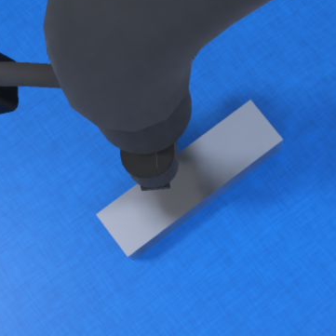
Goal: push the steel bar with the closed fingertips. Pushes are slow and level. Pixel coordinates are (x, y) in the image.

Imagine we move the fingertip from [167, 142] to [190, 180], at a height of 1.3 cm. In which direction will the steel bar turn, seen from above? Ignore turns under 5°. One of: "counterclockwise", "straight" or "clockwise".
straight

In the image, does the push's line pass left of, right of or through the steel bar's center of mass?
Through it

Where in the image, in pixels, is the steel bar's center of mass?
[191, 180]

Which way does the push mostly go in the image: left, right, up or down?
down
